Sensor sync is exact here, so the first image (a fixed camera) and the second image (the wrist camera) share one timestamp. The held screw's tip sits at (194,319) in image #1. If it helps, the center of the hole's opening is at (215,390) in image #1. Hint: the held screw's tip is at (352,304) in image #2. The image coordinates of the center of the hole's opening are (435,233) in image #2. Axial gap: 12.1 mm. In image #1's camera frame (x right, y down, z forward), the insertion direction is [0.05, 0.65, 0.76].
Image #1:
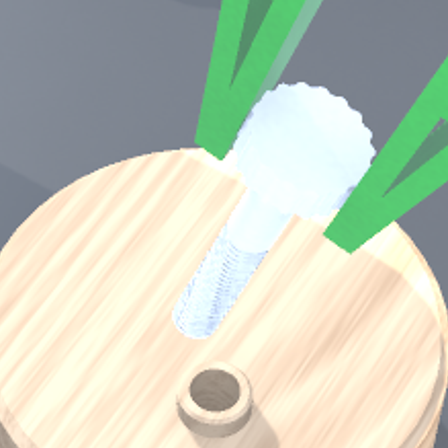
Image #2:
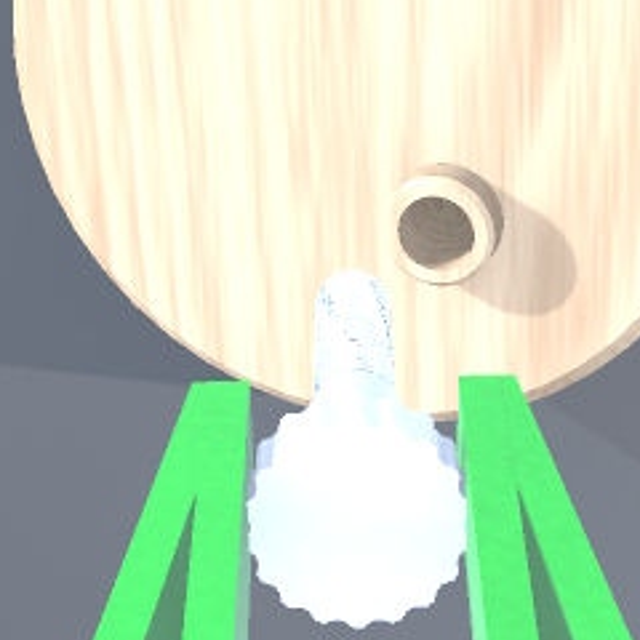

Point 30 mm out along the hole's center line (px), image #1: (224,216)
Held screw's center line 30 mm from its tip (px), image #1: (293,165)
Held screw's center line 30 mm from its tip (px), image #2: (356,490)
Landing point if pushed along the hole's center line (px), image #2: (401,239)
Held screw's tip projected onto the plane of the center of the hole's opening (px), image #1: (192,384)
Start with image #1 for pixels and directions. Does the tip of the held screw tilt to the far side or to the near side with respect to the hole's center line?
Far side
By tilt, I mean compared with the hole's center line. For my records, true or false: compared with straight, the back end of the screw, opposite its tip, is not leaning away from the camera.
True
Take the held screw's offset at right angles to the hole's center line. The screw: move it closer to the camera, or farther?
Closer
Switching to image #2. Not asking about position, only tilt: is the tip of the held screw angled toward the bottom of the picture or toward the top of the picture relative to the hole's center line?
Down
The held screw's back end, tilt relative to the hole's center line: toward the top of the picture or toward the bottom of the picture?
Up
